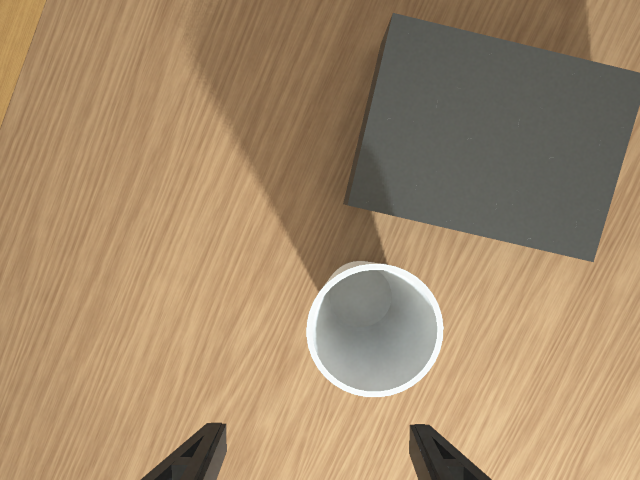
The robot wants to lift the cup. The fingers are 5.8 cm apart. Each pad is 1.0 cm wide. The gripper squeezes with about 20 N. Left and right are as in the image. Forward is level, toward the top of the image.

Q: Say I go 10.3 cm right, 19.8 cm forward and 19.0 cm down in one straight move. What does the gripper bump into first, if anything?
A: The box
